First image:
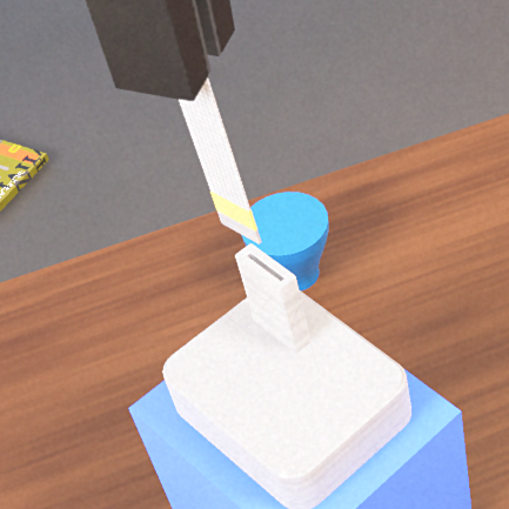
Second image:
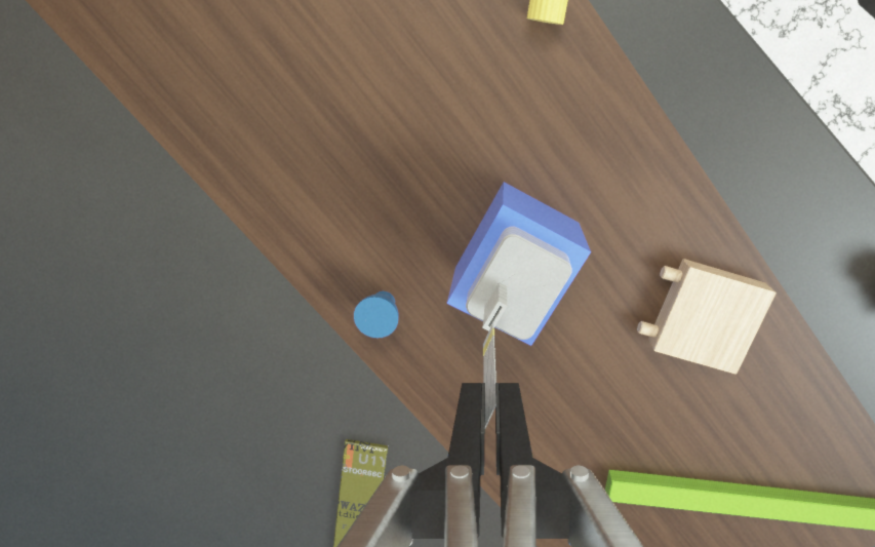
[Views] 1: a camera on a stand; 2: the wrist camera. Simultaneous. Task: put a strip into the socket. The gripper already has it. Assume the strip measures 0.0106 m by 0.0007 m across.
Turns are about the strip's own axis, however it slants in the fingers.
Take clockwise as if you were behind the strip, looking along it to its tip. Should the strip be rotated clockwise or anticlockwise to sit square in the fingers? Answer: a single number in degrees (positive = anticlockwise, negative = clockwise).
+22
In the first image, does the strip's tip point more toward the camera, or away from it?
Away
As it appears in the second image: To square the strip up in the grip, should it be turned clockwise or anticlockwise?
Anticlockwise
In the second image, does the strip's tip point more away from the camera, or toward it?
Away
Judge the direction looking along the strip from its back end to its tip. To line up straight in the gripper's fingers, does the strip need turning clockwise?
No
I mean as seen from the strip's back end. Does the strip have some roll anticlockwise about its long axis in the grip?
No
